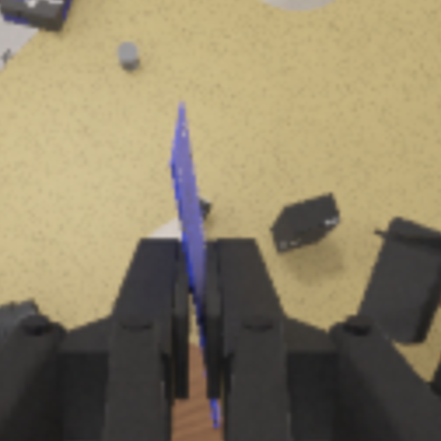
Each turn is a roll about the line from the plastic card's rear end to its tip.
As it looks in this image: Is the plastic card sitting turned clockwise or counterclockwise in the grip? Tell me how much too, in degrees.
9° counterclockwise

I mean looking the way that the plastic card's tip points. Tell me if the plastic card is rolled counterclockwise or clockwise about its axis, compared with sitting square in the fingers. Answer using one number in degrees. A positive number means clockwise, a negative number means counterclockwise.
-9
